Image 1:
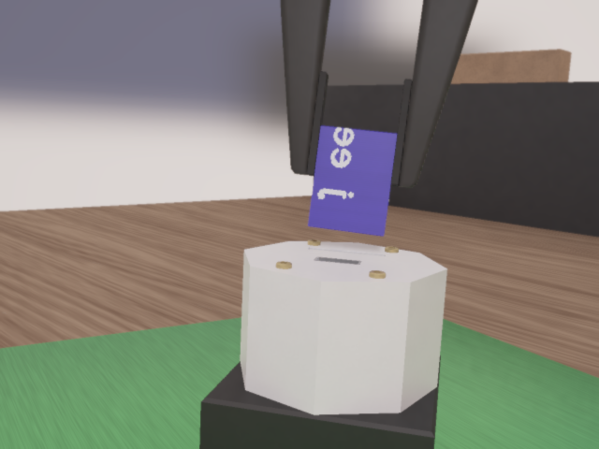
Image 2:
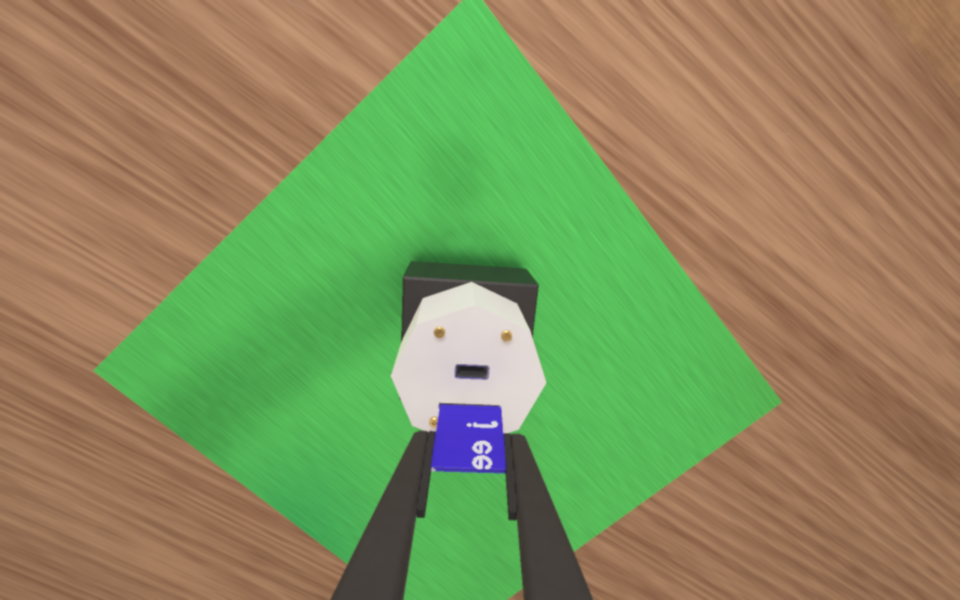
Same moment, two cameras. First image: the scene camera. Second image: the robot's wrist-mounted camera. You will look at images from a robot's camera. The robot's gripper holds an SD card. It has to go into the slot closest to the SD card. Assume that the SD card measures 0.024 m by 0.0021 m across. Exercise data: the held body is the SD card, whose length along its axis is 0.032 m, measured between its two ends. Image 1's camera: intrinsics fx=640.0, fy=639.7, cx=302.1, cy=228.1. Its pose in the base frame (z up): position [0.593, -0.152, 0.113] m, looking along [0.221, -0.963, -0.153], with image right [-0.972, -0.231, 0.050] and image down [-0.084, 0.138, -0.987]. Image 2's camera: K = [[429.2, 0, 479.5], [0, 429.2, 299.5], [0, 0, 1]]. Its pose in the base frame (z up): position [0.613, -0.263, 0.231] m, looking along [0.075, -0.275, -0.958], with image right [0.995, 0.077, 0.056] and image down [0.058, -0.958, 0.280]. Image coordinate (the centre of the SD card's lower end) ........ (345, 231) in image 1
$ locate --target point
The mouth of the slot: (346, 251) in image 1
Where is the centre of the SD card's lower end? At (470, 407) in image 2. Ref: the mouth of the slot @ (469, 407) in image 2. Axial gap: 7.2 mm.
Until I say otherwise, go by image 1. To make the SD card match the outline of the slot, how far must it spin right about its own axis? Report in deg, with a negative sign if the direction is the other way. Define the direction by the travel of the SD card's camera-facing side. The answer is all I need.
-2.5

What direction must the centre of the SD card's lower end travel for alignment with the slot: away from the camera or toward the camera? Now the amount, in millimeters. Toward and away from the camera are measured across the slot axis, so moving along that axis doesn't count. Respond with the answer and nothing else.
away, 4.2 mm

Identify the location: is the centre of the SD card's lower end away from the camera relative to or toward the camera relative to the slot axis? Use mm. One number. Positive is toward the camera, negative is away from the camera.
4.2

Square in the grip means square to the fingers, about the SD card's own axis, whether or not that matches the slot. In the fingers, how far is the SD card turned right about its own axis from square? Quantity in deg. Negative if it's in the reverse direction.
0.0

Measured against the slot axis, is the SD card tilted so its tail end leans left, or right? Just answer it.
right

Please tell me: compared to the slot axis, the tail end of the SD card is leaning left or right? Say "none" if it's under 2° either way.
right

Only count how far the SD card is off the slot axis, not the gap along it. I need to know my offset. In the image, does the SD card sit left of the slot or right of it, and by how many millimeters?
Left of it, 0.7 mm

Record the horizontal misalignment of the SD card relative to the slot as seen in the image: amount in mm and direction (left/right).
0.7 mm left

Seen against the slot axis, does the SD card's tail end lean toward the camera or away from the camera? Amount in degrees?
away, 7.4°
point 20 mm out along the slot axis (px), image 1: (350, 189)
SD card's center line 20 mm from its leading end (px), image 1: (353, 168)
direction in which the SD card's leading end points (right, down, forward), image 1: [-0.13, 0.99, 0.03]
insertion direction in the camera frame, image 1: [-0.05, 0.99, 0.15]
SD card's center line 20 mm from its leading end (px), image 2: (469, 443)
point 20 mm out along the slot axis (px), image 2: (471, 436)
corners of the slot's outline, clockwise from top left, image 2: (438, 402), (499, 405), (499, 412), (438, 409)
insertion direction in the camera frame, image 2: [-0.06, -0.28, 0.96]
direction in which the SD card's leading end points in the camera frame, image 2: [0.00, -0.41, 0.91]
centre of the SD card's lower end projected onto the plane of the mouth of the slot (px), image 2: (470, 398)
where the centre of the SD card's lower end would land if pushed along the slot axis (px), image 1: (344, 253)

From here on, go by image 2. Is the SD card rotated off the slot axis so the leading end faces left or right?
right

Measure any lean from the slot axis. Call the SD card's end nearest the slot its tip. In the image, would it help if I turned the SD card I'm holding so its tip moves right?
No
